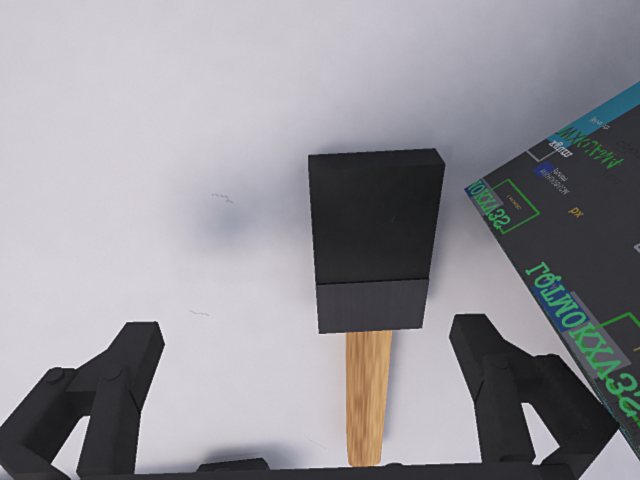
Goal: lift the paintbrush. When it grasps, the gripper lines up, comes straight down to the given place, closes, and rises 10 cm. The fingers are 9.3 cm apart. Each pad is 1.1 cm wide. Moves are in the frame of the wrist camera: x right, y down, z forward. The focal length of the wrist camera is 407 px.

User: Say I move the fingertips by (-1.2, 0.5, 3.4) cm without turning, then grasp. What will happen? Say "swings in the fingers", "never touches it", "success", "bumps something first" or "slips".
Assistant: bumps something first

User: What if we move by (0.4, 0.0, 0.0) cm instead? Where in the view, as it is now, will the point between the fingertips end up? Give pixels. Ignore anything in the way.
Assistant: (319, 330)

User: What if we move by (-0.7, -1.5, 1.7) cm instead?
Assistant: (290, 278)
